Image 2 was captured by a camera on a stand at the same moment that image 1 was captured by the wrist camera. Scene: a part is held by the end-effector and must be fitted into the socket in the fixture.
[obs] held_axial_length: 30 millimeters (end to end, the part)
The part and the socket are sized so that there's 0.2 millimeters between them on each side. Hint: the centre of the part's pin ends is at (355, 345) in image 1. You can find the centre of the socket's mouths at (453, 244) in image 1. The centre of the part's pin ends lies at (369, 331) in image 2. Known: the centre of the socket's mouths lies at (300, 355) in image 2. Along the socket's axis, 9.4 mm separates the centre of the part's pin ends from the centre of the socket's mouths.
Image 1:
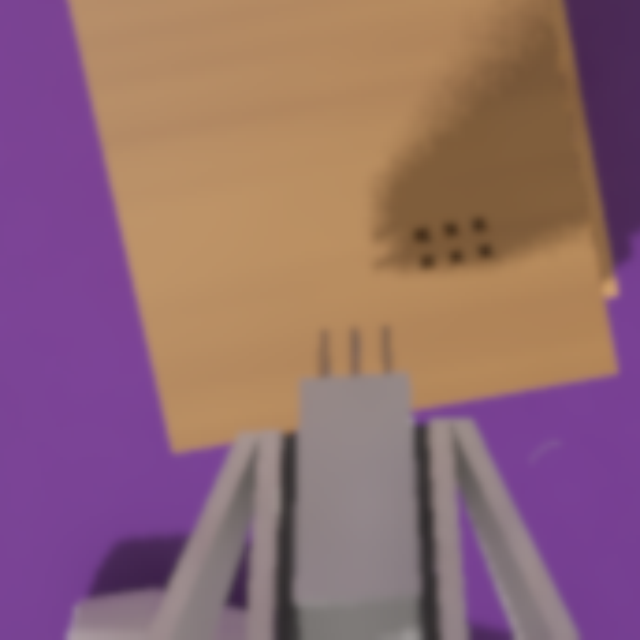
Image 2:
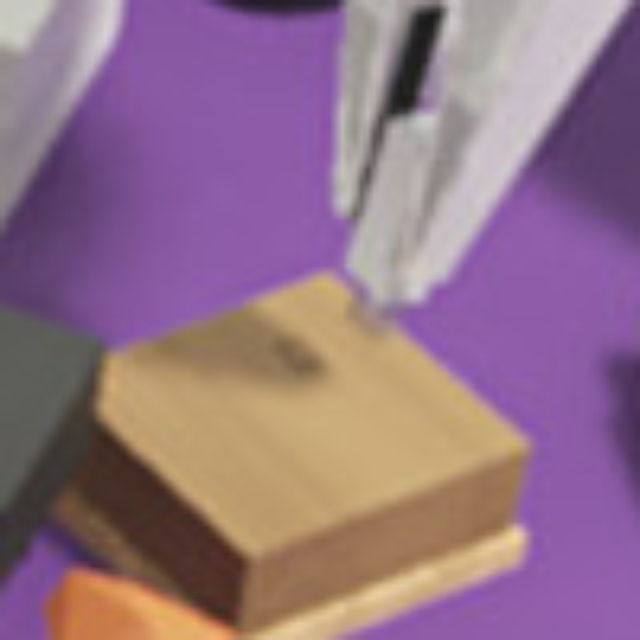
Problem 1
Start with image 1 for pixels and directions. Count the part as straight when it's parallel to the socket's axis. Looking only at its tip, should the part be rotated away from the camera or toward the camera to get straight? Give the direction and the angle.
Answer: Away from the camera, 7.3°
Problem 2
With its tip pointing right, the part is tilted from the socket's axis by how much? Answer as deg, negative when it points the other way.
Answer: -1.7
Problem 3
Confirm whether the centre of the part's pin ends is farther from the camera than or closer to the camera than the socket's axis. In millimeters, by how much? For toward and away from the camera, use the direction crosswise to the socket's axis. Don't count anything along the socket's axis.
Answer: 3.7 mm farther
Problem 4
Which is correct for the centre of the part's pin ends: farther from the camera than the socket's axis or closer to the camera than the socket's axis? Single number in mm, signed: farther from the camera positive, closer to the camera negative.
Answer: 3.7
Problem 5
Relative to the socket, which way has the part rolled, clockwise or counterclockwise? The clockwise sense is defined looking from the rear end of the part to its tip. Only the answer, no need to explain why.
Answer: clockwise
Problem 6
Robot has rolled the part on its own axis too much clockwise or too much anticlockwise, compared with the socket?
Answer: clockwise
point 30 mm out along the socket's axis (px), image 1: (463, 455)
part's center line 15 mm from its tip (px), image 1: (357, 478)
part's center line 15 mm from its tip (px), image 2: (399, 233)
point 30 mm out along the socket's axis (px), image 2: (335, 168)
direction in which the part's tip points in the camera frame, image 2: [-0.15, 0.85, 0.51]
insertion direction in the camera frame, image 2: [-0.05, 0.82, 0.57]
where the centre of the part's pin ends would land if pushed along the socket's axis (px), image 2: (357, 389)
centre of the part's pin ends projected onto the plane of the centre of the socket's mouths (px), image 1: (358, 284)
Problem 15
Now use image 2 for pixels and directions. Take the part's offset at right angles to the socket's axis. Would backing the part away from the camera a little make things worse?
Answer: No
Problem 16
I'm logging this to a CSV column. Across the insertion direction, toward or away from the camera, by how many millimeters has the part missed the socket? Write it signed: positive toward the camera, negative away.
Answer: 4.6
